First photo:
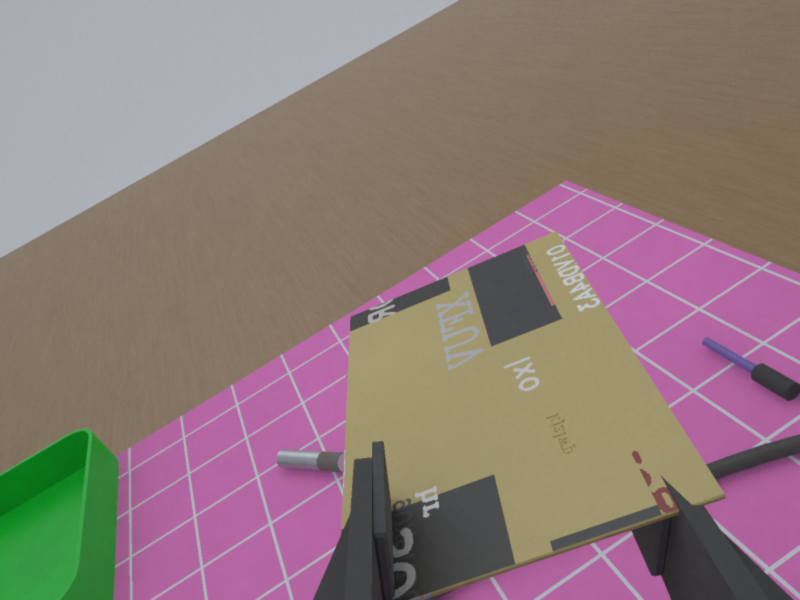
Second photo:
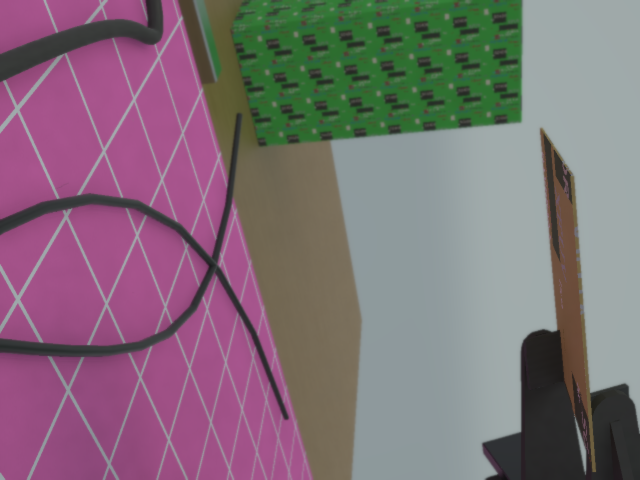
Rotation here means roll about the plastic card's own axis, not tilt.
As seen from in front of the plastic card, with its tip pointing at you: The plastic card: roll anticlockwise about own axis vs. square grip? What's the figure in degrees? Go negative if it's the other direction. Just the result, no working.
-19
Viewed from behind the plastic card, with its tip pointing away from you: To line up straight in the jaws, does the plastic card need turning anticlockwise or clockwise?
Clockwise
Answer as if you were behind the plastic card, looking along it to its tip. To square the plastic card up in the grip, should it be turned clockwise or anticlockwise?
Clockwise
